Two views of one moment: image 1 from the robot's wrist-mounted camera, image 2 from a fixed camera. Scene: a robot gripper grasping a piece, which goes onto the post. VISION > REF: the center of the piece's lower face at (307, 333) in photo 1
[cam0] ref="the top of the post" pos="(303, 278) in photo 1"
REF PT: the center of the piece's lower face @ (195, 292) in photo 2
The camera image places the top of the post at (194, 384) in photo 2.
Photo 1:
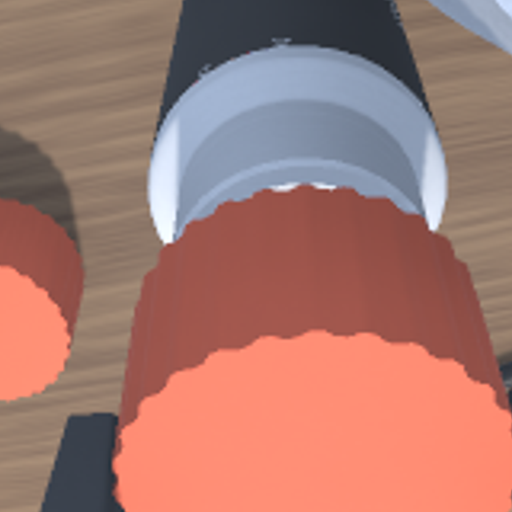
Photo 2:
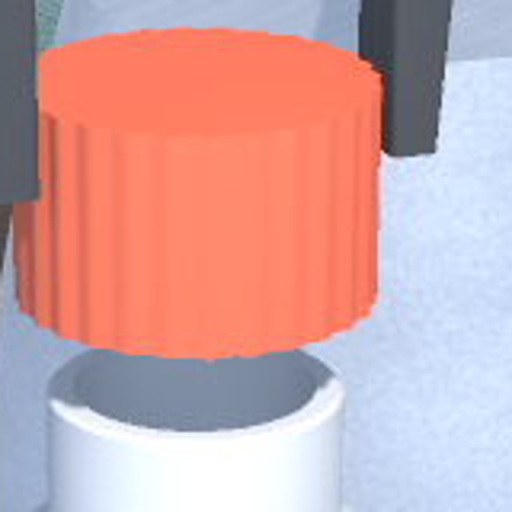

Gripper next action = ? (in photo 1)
It's lined up and straight, so push it straight on.
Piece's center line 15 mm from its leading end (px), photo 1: (314, 426)
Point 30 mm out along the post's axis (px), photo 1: (316, 458)
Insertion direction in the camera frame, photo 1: [-0.10, -0.51, 0.85]
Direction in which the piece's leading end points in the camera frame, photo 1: [-0.10, -0.51, 0.85]
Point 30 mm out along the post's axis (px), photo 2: (195, 119)
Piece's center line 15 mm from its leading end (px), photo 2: (195, 159)
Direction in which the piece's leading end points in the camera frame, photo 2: [0.00, 0.91, 0.41]
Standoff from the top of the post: 10.6 mm
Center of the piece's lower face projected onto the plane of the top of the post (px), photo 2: (195, 384)
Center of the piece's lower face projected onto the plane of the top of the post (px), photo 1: (303, 278)
